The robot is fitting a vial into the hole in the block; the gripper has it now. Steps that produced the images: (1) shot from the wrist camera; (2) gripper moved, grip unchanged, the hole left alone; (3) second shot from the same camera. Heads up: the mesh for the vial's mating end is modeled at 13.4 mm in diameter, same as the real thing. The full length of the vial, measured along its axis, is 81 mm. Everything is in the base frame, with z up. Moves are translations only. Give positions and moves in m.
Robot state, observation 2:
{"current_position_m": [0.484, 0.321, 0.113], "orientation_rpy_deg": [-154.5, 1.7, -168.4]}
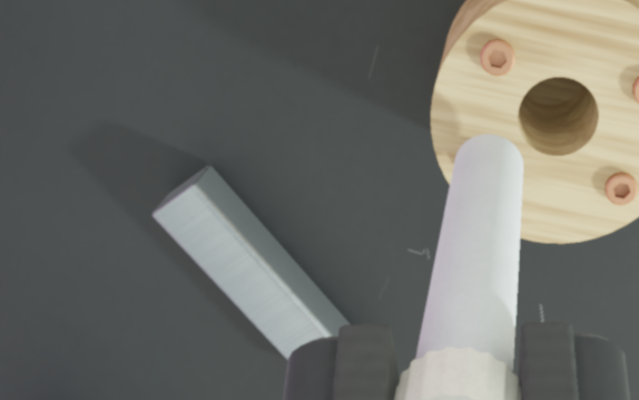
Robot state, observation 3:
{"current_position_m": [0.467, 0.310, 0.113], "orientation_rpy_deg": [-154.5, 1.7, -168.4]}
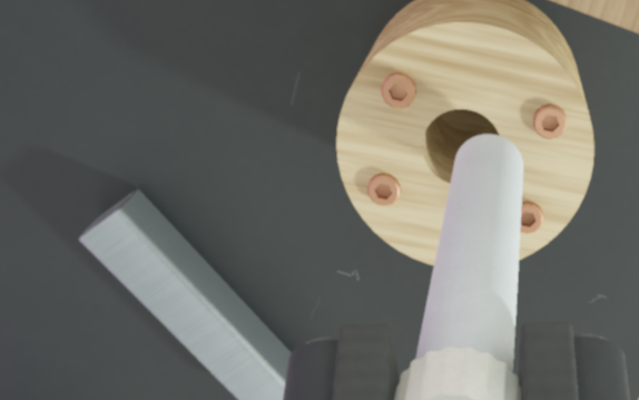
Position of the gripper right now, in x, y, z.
[0.467, 0.310, 0.113]
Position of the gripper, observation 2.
[0.484, 0.321, 0.113]
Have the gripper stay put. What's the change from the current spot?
[0.000, 0.000, 0.000]
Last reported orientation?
[-154.5, 1.7, -168.4]
